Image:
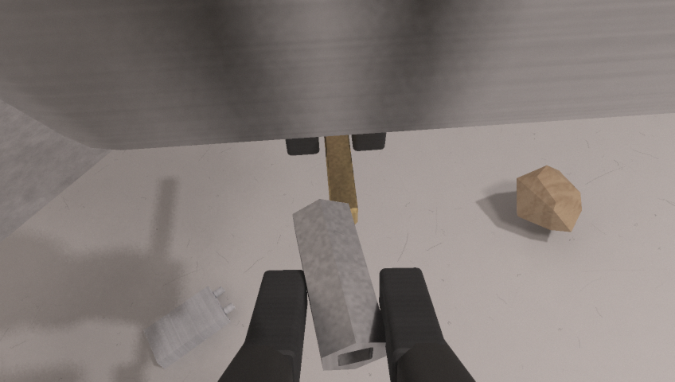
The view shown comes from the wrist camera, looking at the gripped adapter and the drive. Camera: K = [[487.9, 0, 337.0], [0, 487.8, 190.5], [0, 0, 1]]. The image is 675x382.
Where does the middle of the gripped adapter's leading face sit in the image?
(321, 217)
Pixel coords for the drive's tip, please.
(344, 219)
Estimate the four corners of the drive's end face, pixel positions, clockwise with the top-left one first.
(333, 213), (356, 212), (355, 224), (333, 226)
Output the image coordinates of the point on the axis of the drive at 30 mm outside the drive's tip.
(357, 345)
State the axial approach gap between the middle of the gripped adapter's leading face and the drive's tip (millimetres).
1.0 mm
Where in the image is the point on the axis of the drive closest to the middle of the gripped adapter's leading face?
(345, 222)
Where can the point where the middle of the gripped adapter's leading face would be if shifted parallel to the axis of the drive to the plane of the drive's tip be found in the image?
(320, 213)
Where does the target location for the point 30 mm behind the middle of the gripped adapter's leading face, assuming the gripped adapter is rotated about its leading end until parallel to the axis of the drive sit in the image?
(330, 347)
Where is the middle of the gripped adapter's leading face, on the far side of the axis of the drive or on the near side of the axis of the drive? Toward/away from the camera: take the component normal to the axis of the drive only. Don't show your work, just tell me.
near side
